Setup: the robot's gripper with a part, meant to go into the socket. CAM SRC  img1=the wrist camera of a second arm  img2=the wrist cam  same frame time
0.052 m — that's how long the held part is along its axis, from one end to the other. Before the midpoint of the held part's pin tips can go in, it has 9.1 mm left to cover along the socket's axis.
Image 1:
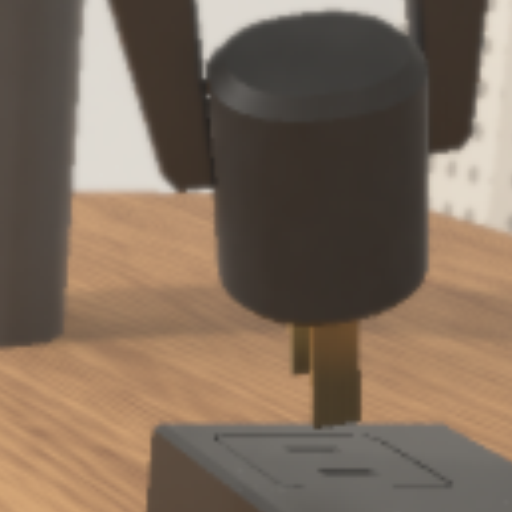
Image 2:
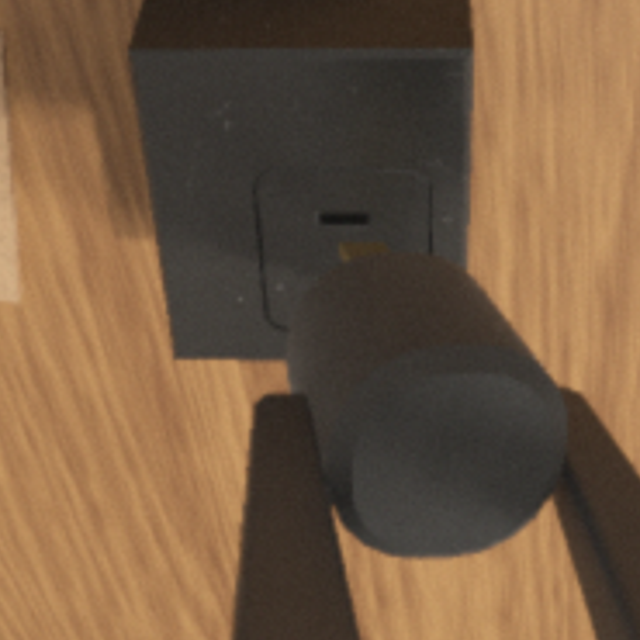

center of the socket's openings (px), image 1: [329, 460]
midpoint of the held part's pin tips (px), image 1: [325, 397]
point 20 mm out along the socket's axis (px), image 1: [343, 316]
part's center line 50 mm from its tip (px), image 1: [316, 66]
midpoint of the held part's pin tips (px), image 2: [357, 289]
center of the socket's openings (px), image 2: [344, 254]
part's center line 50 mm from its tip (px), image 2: [450, 457]
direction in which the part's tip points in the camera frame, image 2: [-0.06, -0.34, 0.94]
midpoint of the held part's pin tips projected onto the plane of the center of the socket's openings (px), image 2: [359, 246]
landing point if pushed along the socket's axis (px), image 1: [318, 462]

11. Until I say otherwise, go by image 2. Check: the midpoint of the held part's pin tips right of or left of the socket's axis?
right

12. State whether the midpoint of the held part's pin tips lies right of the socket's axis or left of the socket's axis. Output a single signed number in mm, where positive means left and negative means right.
-2.1

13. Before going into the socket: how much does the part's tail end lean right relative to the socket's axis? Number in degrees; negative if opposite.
13

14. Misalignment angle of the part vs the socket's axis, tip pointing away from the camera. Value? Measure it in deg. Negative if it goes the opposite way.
22

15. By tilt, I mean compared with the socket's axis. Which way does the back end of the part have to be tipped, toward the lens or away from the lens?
Away from the lens

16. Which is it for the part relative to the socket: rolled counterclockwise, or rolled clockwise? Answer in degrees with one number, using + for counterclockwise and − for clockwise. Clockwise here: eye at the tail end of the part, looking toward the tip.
-7

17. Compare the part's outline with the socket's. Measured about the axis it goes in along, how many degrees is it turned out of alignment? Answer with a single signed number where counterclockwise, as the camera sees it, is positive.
-7 degrees

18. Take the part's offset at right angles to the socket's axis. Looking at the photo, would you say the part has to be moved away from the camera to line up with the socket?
Yes

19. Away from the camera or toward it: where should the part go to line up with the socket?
Away from it
